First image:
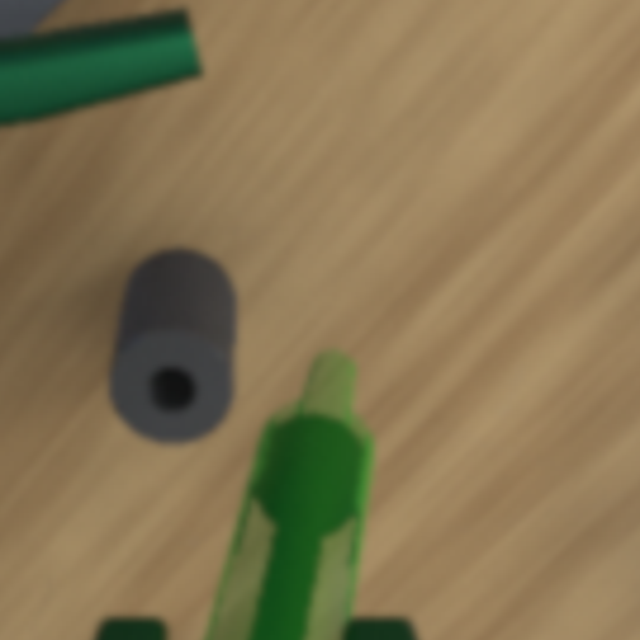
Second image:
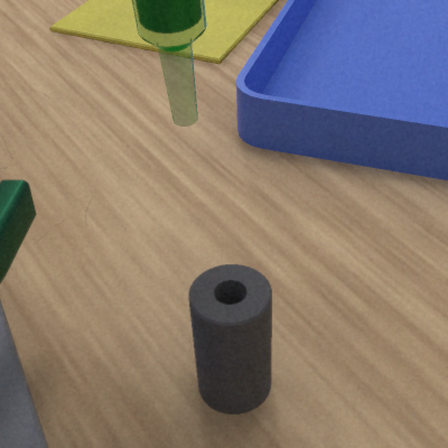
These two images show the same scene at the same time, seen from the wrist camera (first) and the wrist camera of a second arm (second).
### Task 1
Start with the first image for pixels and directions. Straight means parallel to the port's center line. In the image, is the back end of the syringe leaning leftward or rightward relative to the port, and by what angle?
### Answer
Leftward, 7°
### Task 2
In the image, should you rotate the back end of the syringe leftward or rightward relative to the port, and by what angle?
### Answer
Rightward, 7°
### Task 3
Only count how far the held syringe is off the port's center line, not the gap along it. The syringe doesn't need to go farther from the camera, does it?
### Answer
Yes, it does.
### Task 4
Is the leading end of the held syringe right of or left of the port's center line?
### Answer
right
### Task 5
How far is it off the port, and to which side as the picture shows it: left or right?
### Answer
19 mm to the right
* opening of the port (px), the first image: (171, 389)
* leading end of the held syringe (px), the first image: (333, 369)
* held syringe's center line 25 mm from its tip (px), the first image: (311, 476)
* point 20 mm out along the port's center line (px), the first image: (164, 461)
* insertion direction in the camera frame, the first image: [0.00, -0.59, 0.81]
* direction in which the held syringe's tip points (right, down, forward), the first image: [0.12, -0.59, 0.80]
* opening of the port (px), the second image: (230, 292)
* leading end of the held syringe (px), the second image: (185, 118)
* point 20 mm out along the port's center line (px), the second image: (226, 212)
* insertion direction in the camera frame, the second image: [0.00, 0.75, 0.66]
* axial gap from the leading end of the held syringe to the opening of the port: 25 mm
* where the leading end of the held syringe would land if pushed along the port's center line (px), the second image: (194, 217)
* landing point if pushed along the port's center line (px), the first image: (325, 285)
